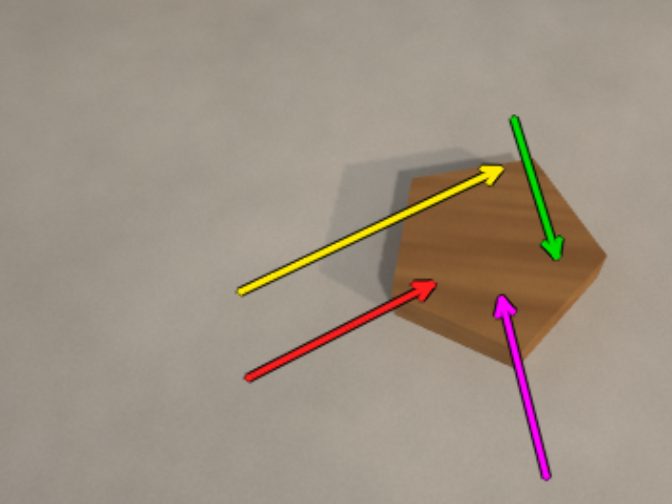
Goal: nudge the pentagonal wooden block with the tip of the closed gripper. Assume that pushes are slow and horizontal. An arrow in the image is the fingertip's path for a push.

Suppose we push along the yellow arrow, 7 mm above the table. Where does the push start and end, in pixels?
From [240, 291] to [499, 169]

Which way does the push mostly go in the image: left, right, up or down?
right

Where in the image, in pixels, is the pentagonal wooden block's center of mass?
[491, 254]

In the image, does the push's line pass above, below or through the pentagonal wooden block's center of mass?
Above it

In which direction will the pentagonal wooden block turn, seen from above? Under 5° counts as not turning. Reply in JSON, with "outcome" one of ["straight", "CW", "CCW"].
{"outcome": "CW"}
